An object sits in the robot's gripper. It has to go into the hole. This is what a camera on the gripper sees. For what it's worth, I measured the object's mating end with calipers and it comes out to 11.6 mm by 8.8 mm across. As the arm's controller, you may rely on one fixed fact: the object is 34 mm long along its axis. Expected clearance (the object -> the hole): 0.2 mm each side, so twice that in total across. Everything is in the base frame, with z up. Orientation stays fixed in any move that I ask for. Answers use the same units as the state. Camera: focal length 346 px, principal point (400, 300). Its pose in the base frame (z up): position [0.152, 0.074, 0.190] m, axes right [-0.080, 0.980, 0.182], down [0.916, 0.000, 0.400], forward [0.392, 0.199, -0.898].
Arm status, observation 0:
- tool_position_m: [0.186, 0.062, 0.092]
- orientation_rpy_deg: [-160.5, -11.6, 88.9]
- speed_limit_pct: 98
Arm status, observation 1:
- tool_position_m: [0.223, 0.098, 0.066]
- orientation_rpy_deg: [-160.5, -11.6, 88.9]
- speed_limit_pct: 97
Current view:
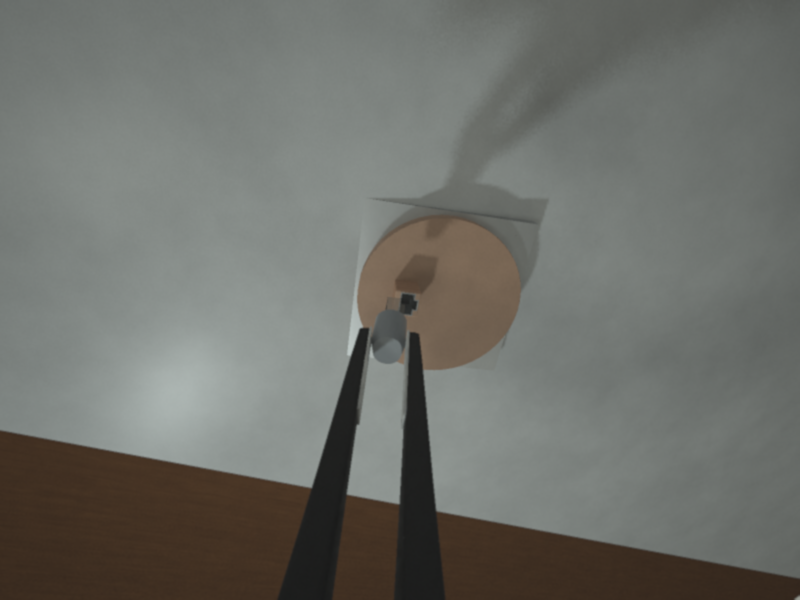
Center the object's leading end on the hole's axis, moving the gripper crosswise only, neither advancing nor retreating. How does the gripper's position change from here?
[0.006, 0.008, 0.001]

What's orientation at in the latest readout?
[-160.5, -11.6, 88.9]

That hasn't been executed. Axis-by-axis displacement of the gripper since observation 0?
[0.037, 0.036, -0.026]
